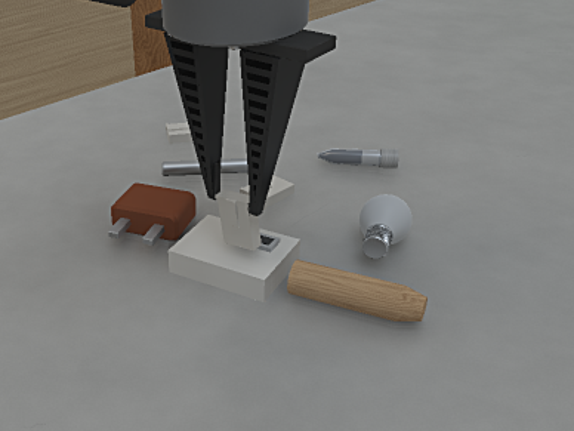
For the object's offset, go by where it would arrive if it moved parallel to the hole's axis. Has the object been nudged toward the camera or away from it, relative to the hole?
Toward it
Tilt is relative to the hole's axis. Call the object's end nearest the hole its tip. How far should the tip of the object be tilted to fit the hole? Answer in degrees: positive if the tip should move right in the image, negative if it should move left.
-7.8°
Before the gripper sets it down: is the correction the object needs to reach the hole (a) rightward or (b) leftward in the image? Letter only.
a
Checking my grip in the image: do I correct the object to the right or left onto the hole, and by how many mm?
Right, 6.3 mm
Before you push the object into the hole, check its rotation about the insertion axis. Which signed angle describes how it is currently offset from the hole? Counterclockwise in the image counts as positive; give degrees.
-9.8°
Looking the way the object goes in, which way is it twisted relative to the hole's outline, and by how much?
Clockwise, 9.8°
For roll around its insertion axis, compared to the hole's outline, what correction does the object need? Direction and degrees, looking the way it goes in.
Counterclockwise 9.8°
